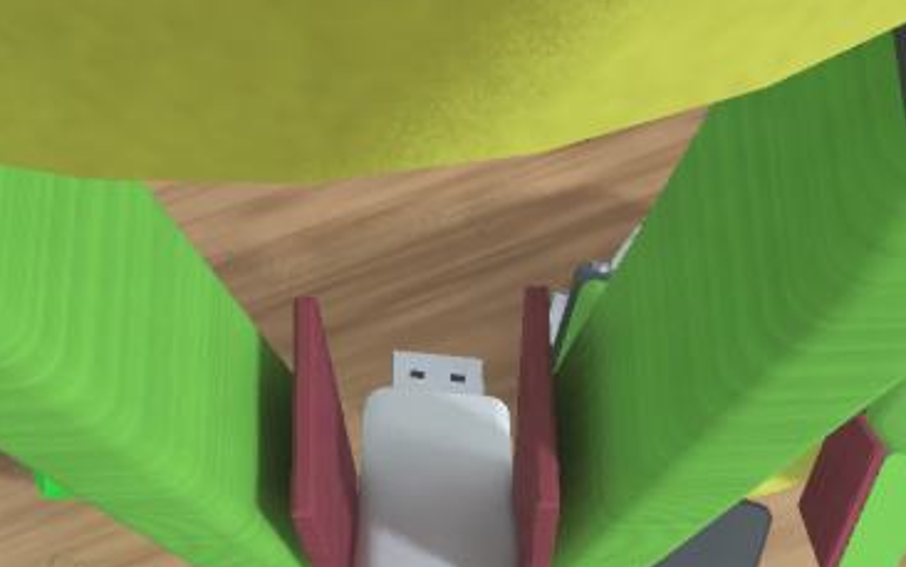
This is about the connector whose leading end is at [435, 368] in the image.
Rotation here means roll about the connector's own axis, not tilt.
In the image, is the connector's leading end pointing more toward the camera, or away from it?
Away
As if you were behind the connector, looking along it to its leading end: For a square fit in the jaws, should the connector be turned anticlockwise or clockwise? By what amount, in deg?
Anticlockwise, 9.3°
